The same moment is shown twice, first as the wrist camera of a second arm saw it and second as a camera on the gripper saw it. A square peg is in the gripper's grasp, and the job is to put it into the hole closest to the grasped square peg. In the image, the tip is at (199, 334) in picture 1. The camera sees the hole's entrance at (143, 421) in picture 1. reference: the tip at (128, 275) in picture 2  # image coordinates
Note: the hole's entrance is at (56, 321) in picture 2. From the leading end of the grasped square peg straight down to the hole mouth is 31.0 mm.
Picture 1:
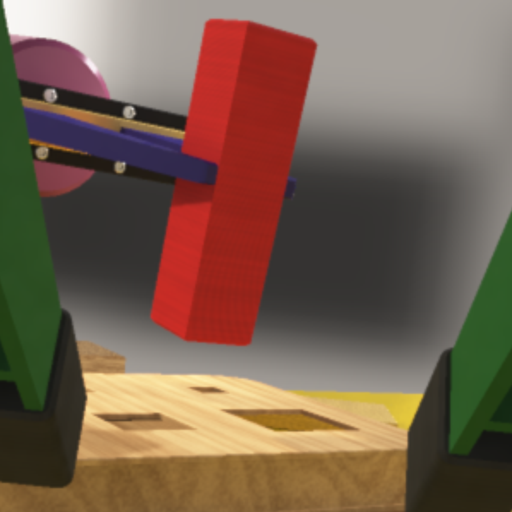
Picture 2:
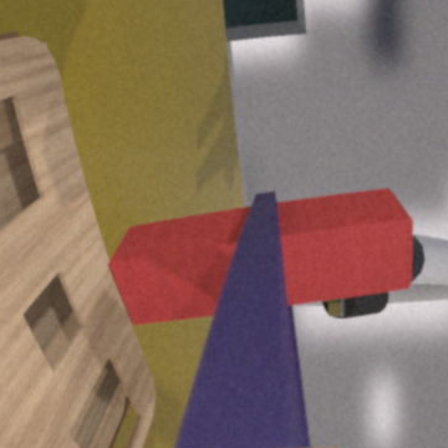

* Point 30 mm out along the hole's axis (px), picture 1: (150, 331)
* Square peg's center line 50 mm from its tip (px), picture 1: (231, 176)
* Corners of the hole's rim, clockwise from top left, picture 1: (89, 413), (160, 413), (198, 429), (124, 430)
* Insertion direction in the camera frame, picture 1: [-0.10, 0.96, 0.27]
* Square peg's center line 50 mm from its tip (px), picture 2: (273, 253)
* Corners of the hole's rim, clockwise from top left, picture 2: (60, 269), (84, 326), (53, 373), (22, 314)
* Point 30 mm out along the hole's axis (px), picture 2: (124, 322)
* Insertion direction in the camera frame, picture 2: [-0.99, 0.03, 0.12]
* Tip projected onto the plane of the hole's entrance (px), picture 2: (57, 277)
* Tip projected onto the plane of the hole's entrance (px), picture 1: (190, 427)

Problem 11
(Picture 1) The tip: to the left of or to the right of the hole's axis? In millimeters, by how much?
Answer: Right, 16 mm

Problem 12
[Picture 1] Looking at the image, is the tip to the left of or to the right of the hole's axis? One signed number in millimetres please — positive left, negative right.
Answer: -16

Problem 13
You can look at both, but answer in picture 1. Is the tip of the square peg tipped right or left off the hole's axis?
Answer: Left

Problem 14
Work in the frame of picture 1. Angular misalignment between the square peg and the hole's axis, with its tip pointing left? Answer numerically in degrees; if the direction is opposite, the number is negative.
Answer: 6

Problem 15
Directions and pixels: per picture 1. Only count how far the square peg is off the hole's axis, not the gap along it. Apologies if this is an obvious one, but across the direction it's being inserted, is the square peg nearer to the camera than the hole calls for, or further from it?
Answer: nearer

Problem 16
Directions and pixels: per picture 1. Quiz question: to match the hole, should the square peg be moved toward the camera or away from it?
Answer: Away from it

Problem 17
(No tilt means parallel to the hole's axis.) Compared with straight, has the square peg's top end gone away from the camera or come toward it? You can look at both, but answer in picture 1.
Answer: Toward

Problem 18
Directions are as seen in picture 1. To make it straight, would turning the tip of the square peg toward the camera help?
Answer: Yes
